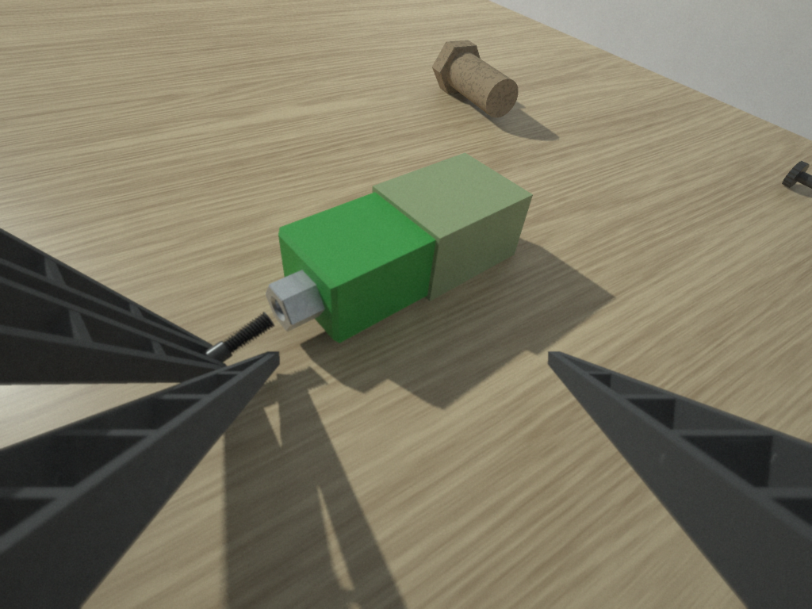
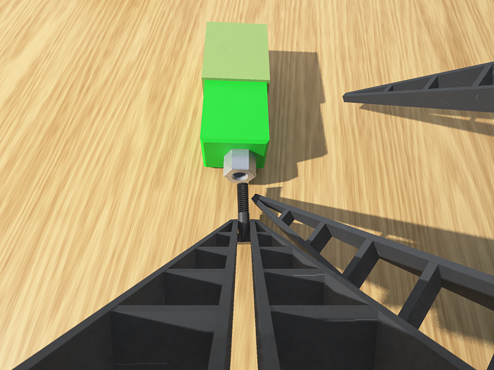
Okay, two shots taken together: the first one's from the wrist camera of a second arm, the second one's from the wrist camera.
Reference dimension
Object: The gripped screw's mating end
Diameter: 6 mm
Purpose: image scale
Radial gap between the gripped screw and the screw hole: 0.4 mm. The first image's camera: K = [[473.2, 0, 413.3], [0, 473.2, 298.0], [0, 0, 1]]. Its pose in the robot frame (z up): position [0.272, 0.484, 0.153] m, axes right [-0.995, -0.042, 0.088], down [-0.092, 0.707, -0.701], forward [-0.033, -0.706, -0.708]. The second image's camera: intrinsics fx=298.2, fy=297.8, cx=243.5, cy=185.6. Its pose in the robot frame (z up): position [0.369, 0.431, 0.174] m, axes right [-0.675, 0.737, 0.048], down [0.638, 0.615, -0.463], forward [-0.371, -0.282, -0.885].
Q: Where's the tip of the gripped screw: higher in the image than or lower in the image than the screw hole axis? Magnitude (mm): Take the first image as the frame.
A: lower, 1.8 mm
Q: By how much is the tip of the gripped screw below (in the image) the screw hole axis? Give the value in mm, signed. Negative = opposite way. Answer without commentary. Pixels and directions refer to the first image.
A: 1.8
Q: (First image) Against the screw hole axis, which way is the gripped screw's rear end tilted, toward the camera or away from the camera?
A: away
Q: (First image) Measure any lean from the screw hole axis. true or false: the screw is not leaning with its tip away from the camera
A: true
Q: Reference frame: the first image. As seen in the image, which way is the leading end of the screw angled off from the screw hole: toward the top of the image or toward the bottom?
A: top
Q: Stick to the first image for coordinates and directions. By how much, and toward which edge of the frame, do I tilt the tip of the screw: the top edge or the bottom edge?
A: 9.5° toward the bottom edge
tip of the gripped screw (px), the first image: [269, 318]
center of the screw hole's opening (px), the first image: [277, 308]
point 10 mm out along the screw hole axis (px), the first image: [247, 322]
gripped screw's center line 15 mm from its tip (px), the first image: [227, 348]
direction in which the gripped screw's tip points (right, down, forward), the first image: [0.74, -0.57, 0.37]
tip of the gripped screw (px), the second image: [242, 183]
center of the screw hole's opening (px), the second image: [239, 176]
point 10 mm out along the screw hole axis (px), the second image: [239, 194]
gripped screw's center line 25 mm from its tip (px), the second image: [244, 233]
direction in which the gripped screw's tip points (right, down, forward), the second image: [-0.03, -0.96, 0.27]
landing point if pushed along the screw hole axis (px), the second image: [242, 177]
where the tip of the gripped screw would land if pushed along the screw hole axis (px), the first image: [280, 313]
